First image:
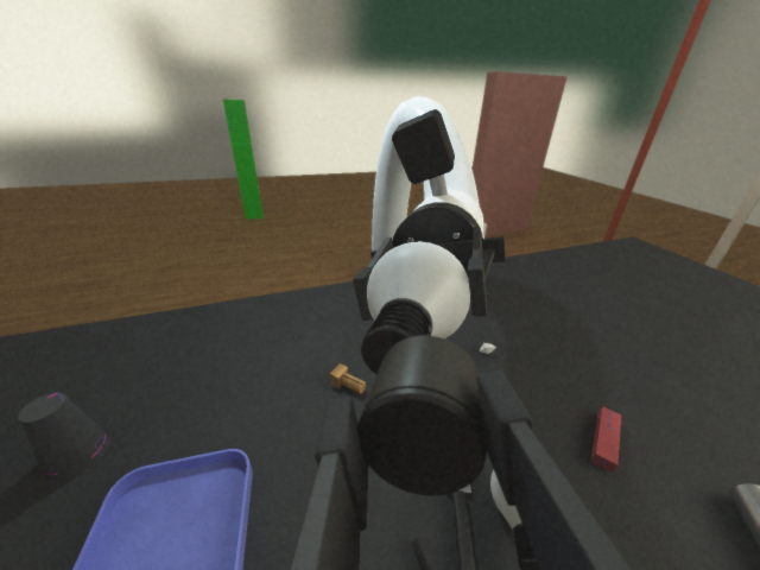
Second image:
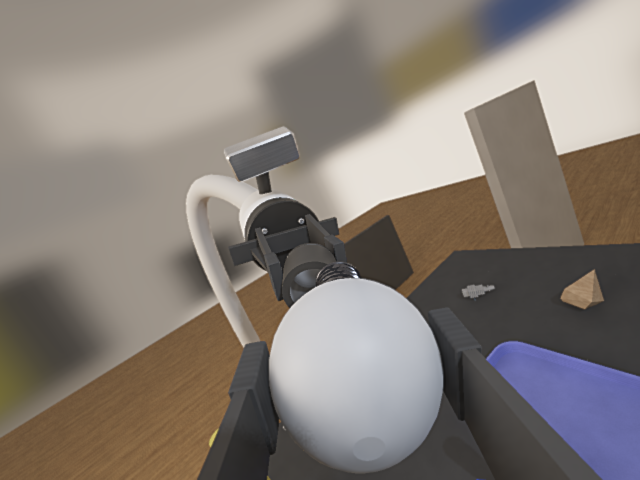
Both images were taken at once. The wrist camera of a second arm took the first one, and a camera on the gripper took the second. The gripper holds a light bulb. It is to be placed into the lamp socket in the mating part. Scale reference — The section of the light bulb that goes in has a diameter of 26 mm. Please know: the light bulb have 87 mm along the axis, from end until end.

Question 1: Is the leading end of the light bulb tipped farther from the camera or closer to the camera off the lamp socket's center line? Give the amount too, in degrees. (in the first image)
3 deg farther

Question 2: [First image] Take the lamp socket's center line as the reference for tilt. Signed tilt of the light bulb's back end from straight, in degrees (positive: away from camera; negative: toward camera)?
-3°
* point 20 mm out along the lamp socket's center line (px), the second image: (315, 310)
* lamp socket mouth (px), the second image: (313, 290)
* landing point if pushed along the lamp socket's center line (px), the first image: (386, 366)
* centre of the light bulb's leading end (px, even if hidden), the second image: (338, 281)
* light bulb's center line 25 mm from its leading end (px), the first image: (404, 324)

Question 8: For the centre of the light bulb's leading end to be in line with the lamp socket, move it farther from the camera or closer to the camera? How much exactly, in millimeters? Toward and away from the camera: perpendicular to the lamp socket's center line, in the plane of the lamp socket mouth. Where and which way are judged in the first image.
0.1 mm farther
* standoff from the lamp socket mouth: 6.8 mm
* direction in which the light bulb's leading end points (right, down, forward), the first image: [-0.26, 0.36, -0.89]
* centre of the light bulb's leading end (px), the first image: (390, 356)
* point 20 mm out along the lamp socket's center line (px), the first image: (433, 349)
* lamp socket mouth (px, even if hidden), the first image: (428, 379)
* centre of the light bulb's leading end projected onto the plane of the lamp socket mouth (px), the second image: (336, 276)
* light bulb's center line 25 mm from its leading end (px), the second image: (343, 306)
